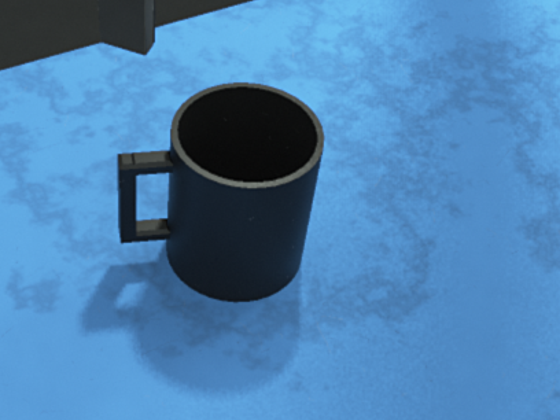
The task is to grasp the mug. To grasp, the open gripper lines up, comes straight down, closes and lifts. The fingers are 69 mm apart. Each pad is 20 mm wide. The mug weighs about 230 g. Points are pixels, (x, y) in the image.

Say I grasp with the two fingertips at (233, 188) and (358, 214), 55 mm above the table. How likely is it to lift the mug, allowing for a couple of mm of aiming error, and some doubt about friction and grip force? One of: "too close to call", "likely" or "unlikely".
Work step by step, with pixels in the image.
Way in: clear.
The fingers overlap it by 36 mm from their tips.
Width at the pads: 7 mm
Once gripped, the pads press on it about 10° from head-on.
Weight: about 230 g
Center of mass: (228, 203), 43 mm horizontally from the middle of where it's gripped
The pads can hold that.
Answer: likely
